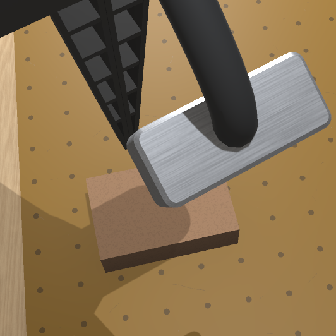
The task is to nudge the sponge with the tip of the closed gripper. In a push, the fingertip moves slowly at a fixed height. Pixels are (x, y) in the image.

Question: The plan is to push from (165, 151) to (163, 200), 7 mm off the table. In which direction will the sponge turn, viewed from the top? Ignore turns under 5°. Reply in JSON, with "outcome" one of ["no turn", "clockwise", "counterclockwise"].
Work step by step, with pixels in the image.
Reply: In the image, it goes mostly down.
The center of mass is at (162, 211).
The push's line passes through the center of mass.
Pushing down, through the center of mass, slides it with almost no turn.
Answer: {"outcome": "no turn"}
